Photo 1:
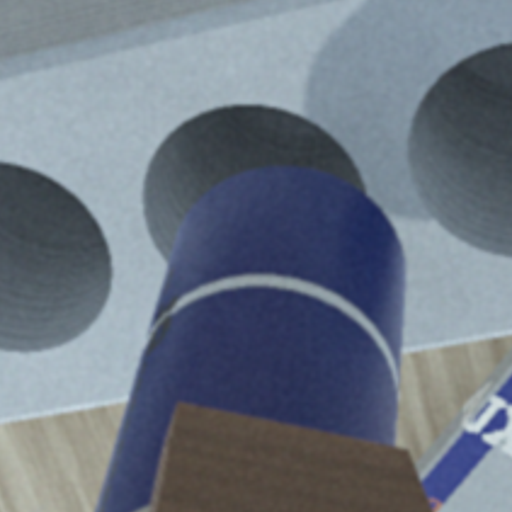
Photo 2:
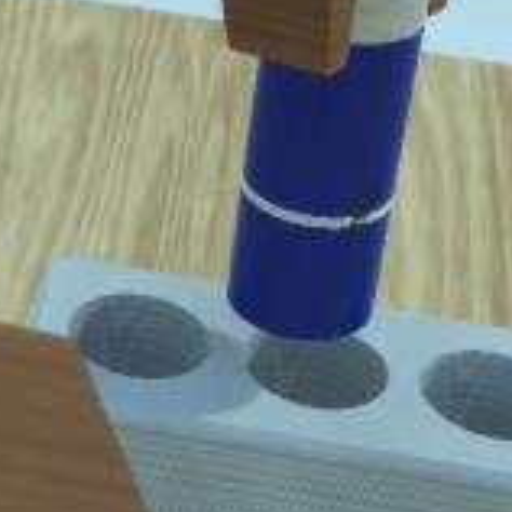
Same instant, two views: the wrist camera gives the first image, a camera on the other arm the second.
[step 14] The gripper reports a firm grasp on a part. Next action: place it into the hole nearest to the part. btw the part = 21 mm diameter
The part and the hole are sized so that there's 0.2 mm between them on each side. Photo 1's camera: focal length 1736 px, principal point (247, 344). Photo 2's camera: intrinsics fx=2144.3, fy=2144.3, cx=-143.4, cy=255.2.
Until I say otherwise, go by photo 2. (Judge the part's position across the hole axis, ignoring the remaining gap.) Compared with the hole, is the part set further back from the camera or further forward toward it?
Further back

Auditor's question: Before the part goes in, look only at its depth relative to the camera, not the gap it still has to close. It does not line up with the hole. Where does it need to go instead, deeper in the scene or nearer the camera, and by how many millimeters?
Nearer the camera, 2.0 mm

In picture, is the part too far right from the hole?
No

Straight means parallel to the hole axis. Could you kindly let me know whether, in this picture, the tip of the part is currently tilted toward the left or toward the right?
The tip is tilted toward the right.

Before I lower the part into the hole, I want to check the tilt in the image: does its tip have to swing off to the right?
No

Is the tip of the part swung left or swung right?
It's swung right.
